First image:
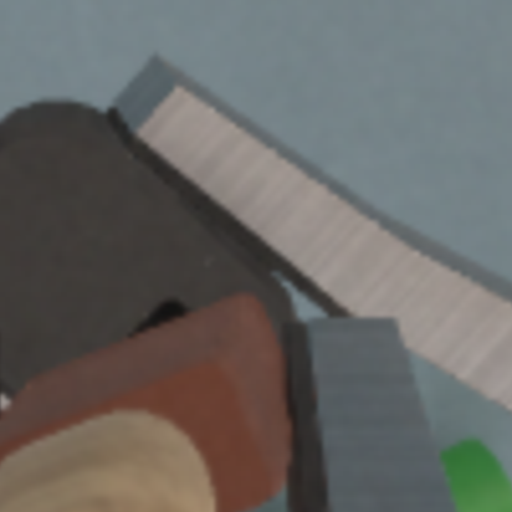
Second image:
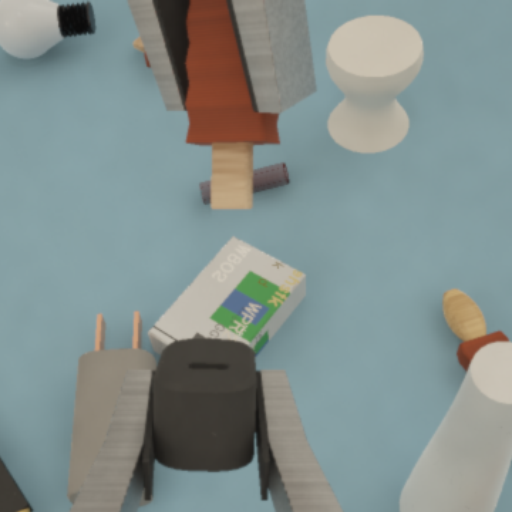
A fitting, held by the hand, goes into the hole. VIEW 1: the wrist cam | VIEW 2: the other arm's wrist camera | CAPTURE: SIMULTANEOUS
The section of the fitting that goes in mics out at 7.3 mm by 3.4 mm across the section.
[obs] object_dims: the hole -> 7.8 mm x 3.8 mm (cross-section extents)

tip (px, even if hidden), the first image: (175, 374)
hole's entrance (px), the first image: (153, 346)
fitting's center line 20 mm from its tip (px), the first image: (150, 419)
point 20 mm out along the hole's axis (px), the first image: (152, 401)
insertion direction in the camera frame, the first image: [0.00, -0.15, 0.99]
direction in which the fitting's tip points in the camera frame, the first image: [0.08, -0.08, 0.99]
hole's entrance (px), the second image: (208, 365)
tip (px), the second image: (231, 209)
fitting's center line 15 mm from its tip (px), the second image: (233, 122)
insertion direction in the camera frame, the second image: [-0.01, 0.96, 0.28]
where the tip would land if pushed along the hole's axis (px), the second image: (228, 363)
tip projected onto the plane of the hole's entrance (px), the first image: (173, 298)

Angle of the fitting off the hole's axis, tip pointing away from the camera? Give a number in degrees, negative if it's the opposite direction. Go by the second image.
-6

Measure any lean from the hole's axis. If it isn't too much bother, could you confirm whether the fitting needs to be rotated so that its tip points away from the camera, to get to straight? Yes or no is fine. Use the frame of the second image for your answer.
Yes

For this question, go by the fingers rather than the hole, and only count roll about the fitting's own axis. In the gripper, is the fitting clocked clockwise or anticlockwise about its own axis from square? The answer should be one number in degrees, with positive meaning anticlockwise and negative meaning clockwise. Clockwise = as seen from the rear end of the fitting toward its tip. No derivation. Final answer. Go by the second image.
22

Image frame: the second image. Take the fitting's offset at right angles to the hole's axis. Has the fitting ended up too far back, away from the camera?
Yes

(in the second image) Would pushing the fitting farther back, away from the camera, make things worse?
Yes

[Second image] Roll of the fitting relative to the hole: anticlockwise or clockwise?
clockwise

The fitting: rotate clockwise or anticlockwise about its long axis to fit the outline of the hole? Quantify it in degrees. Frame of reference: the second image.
anticlockwise, 23 degrees

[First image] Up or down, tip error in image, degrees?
Down 4°

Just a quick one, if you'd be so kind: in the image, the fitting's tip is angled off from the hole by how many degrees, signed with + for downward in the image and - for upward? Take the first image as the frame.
+4°
